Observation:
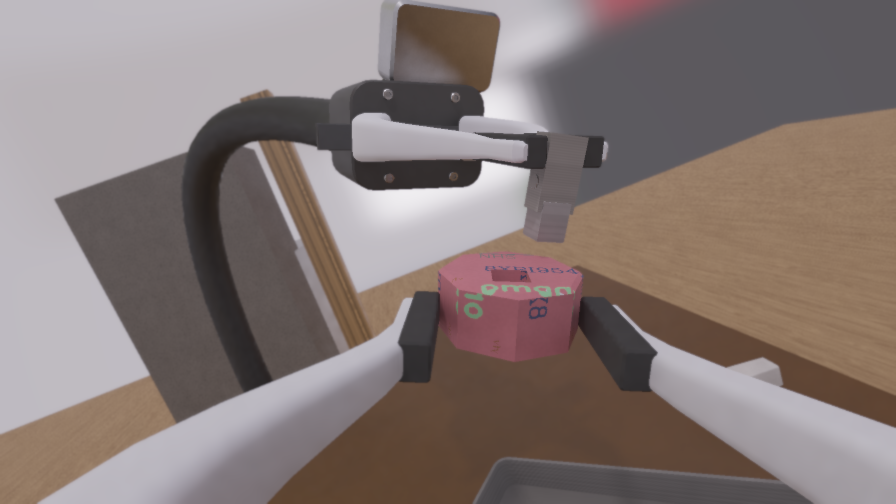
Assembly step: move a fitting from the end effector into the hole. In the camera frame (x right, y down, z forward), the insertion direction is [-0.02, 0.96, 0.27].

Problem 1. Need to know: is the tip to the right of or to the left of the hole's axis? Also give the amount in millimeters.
right, 7.7 mm
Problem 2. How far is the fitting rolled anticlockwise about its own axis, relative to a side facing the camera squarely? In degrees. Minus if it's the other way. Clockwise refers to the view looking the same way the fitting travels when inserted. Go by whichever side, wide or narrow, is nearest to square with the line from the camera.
32
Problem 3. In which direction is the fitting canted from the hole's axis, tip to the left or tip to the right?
left
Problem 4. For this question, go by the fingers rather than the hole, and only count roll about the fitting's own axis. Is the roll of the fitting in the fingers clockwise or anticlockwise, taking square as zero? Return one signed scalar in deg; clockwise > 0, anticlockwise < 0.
5
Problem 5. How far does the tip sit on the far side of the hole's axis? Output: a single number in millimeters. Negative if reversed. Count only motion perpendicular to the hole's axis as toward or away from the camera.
21.7
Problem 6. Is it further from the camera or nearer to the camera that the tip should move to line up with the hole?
nearer
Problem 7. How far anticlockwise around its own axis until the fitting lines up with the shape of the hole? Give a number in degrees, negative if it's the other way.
-20
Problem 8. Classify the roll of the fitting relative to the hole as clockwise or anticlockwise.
anticlockwise
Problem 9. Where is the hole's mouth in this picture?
(510, 275)
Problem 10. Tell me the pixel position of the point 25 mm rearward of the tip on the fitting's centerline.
(559, 149)
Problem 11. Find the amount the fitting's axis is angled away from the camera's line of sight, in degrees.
78°
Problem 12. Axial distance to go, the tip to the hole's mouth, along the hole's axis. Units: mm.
4.7 mm
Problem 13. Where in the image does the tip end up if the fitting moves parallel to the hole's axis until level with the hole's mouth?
(541, 254)
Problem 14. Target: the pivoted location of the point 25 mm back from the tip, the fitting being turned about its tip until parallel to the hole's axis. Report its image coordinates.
(549, 149)
